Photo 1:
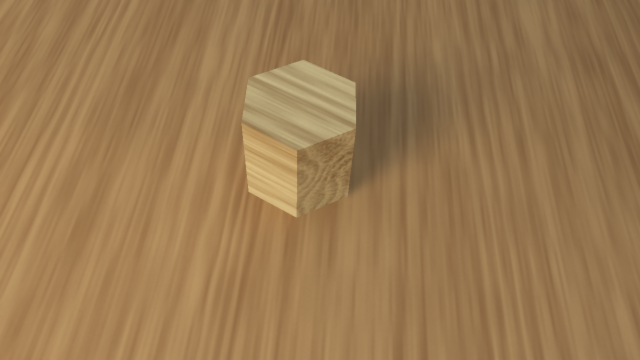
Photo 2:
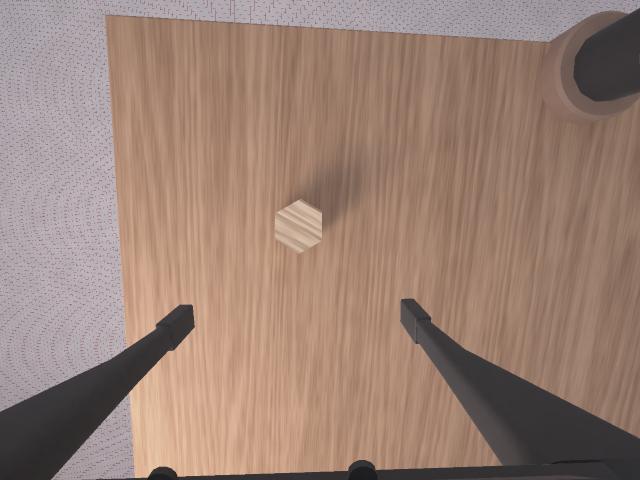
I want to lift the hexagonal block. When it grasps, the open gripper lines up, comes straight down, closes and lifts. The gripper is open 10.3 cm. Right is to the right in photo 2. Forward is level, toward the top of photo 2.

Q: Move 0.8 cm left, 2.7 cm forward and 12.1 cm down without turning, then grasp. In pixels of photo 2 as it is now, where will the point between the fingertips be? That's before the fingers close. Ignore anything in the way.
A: [296, 228]

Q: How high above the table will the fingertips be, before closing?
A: 3.4 cm

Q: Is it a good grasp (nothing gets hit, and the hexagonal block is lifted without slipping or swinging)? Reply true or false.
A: true

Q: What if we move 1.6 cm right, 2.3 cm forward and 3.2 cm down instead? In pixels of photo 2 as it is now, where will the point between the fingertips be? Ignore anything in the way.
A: [327, 255]

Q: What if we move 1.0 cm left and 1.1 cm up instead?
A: [274, 323]
